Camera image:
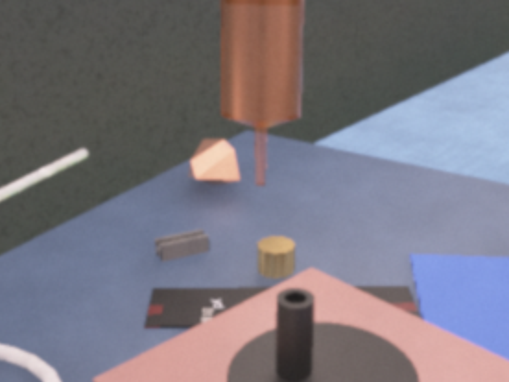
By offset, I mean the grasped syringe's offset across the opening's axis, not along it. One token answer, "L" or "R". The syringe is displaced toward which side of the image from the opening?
L

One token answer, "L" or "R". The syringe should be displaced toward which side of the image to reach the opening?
R

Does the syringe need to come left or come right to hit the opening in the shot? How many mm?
Right, 10.5 mm

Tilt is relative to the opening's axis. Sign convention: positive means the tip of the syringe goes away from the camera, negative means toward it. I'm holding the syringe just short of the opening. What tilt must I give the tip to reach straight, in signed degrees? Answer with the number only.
10

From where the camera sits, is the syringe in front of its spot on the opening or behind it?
behind
